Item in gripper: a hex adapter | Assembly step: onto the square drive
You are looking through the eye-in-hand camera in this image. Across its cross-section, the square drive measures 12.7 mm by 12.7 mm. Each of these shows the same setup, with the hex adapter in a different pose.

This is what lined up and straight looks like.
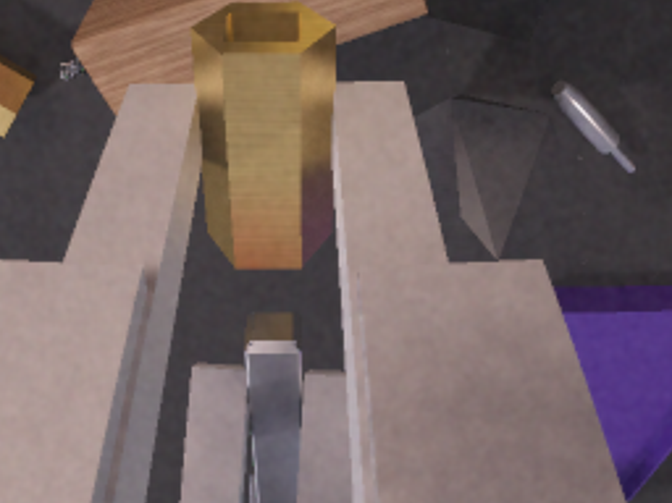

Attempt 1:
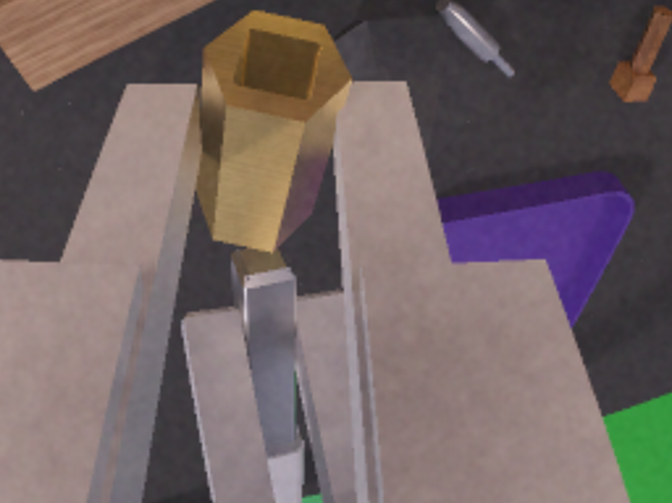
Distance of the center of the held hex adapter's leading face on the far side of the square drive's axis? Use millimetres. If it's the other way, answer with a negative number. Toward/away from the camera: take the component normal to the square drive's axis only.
0
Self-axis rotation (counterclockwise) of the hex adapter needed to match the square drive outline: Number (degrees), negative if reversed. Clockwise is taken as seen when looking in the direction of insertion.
26
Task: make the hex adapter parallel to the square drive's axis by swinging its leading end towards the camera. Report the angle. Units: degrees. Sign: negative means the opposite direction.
20
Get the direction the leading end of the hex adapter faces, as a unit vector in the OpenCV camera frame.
[-0.13, 0.62, 0.77]

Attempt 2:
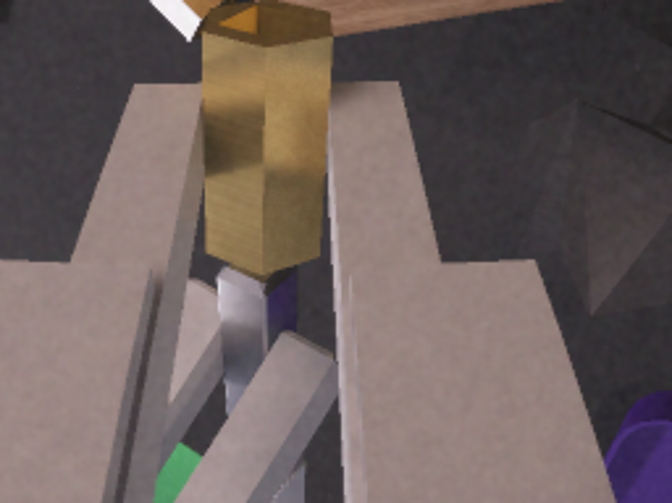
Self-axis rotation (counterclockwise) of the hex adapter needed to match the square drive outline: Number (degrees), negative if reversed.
-3
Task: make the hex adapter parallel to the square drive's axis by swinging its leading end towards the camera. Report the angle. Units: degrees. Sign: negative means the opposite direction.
-3
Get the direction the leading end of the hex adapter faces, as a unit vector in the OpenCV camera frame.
[-0.03, 0.91, 0.42]

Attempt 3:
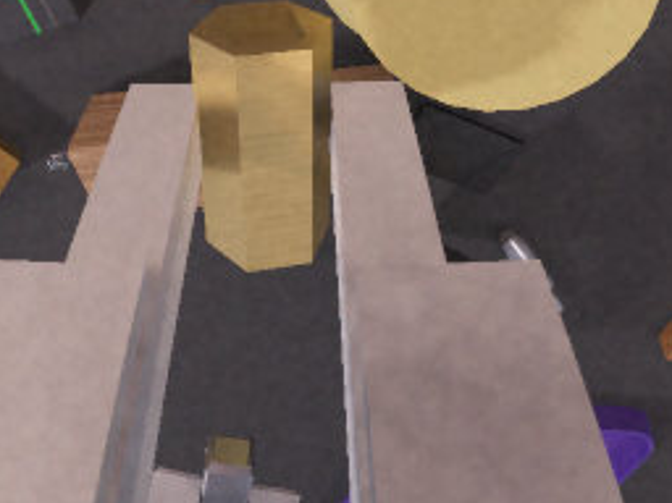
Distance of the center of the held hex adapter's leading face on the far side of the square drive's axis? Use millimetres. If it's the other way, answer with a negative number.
5
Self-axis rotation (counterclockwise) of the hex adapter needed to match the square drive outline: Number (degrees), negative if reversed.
-13
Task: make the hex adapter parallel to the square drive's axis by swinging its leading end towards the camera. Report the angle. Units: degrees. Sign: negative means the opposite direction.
1
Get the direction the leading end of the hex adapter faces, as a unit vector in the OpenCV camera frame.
[0.01, 0.88, 0.48]

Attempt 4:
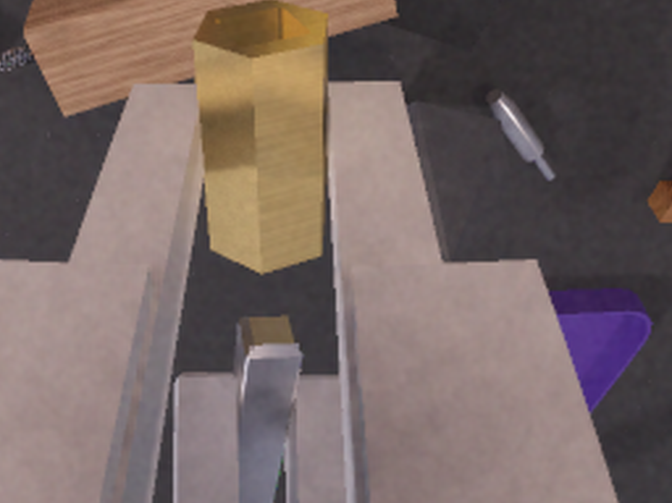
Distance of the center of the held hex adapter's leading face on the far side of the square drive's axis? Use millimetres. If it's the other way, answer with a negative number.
4
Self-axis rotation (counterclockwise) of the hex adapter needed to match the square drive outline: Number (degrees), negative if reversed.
-14
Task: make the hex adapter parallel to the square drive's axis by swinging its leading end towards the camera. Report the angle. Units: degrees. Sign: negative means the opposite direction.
2
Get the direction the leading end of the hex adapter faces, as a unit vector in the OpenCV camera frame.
[0.01, 0.88, 0.48]

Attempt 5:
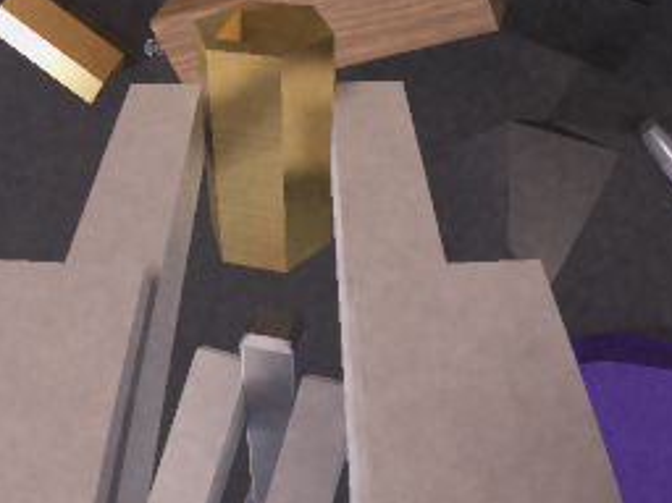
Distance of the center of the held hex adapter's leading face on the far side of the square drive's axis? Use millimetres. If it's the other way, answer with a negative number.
0
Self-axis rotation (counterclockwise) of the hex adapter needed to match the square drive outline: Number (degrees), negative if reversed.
0
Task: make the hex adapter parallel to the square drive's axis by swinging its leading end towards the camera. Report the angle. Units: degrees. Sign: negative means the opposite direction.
0
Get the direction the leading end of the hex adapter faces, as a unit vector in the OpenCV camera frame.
[0.02, 0.87, 0.48]

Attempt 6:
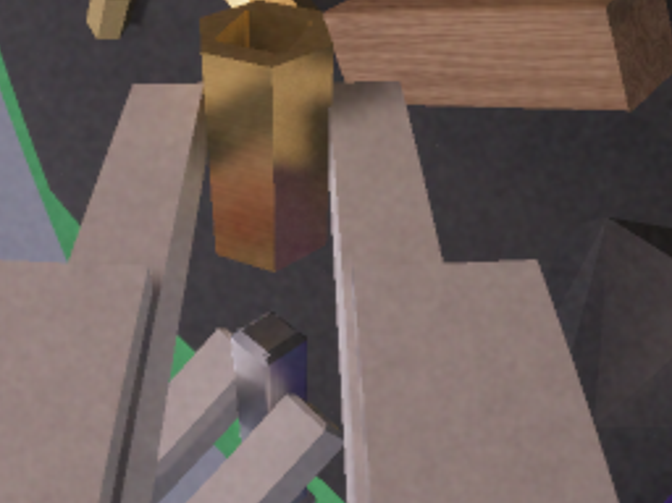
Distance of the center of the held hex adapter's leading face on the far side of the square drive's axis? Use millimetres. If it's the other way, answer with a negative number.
4
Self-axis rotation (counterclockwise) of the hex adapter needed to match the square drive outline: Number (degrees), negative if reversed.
-25
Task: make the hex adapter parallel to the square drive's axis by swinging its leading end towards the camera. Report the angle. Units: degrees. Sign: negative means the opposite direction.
3
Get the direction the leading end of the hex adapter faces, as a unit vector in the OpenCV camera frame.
[0.00, 0.85, 0.53]

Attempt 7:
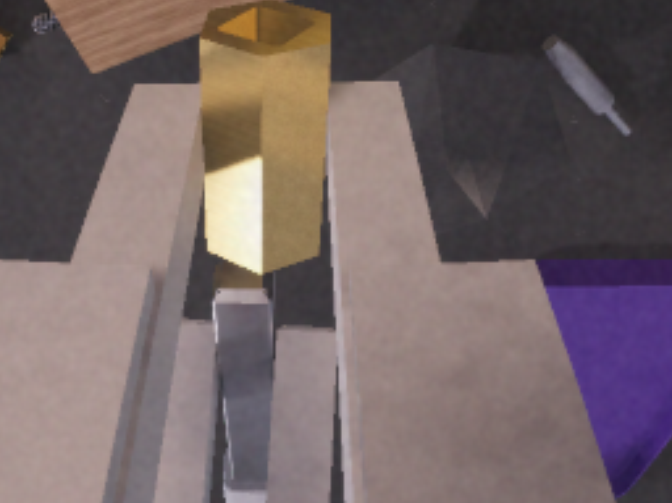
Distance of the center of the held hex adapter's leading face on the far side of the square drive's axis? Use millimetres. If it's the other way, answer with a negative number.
1
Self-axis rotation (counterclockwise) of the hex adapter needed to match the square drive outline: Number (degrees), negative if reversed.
32
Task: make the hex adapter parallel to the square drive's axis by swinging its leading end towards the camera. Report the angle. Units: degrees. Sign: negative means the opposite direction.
0
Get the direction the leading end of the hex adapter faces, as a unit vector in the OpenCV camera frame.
[-0.02, 0.88, 0.47]
